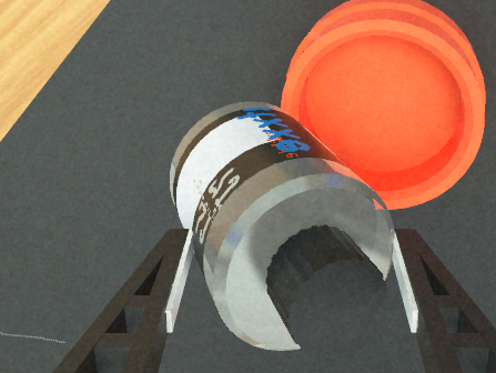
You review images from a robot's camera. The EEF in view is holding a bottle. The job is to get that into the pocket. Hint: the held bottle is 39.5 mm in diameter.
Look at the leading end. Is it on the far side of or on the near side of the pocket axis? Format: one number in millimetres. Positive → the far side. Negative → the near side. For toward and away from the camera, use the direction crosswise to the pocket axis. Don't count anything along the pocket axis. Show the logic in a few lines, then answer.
Leading end at (241, 168), pocket at (379, 118)
Gap along the axis ≈ 18.1 mm
Pushed straight in, it lands at (257, 142)
Its miss has a component of 68.5 px to the far side
Scale that way ≈ 3.17 px/mm
Offset = 68.5 / 3.17 = 21.6 mm
Answer: 21.6
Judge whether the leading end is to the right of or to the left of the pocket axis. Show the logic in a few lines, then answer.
Leading end at (241, 168), pocket at (379, 118)
Gap along the axis ≈ 18.1 mm
Pushed straight in, it lands at (257, 142)
Its miss has a component of 103.8 px left
Scale that way ≈ 3.46 px/mm
Offset = 103.8 / 3.46 = 30.0 mm
Answer: left
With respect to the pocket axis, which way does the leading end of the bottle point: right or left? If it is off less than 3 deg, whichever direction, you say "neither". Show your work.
Leading end at (241, 168)
50 mm back along its center line: (315, 273)
If it were straight, that would be at (171, 281)
The difference has a component of 129.9 px right
At about 5.18 px/mm, that's 129.9 / 5.18 = 25.1 mm
Its tail end leans asin(25.1 / 50) = 30° that way, so its leading end points left
Answer: left
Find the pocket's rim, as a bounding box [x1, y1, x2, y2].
[297, 38, 465, 194]
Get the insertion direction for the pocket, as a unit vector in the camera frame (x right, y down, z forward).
[0.19, -0.27, 0.95]
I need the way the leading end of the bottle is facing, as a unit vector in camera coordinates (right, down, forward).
[-0.36, -0.25, 0.90]
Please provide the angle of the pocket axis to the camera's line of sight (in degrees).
21 deg
